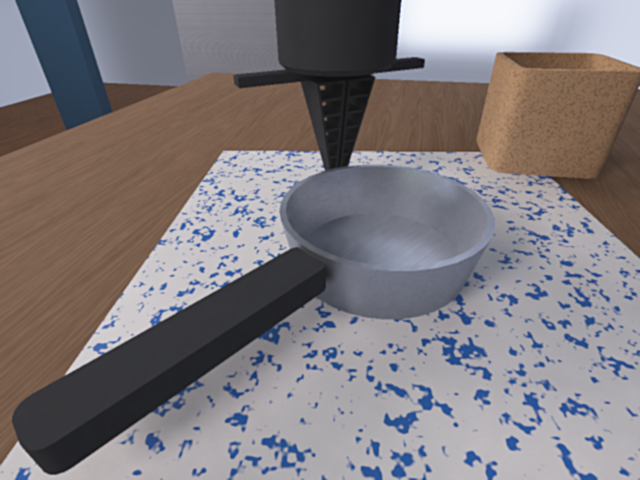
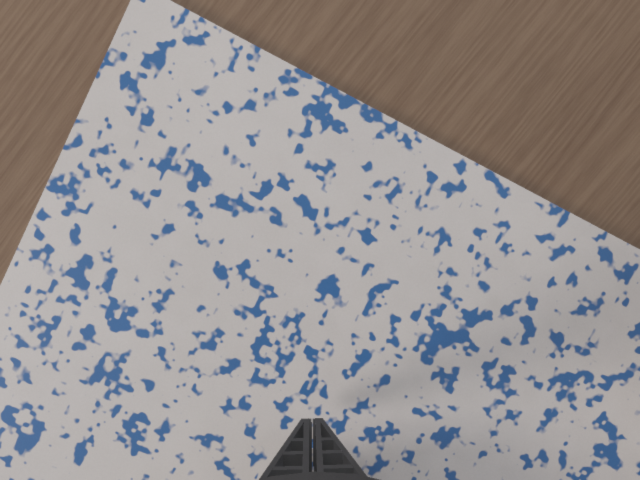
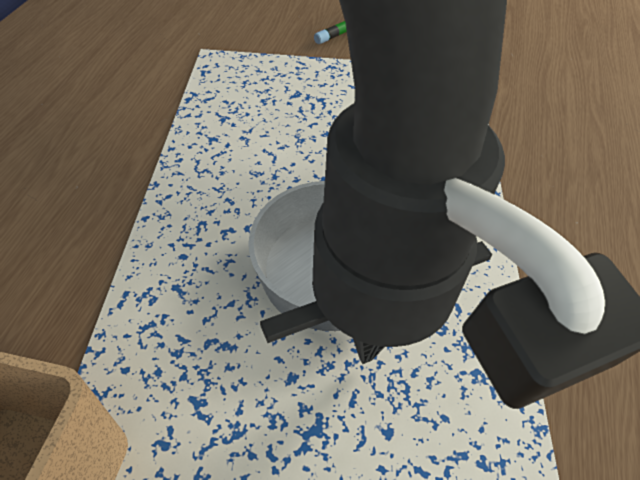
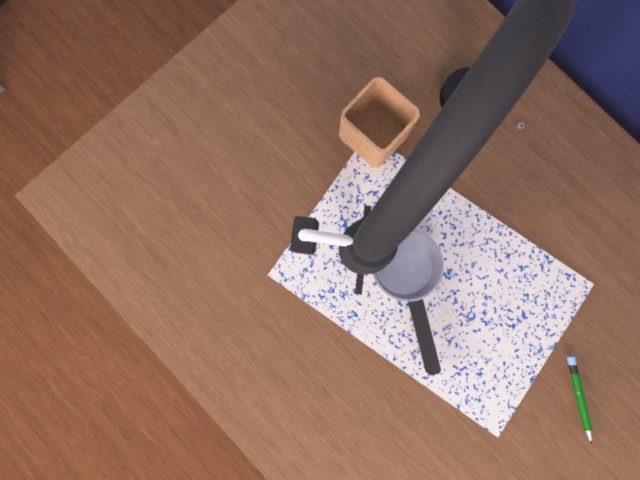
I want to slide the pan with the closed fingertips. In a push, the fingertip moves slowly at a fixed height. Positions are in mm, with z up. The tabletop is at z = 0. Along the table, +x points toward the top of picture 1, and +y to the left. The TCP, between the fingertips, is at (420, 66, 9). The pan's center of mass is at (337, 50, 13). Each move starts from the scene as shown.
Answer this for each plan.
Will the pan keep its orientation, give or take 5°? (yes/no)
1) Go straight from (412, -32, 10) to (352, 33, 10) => yes
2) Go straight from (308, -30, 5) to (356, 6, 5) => no
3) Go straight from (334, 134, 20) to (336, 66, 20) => yes
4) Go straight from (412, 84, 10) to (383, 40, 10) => no
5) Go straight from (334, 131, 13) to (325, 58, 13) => no
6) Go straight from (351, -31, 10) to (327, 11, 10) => no
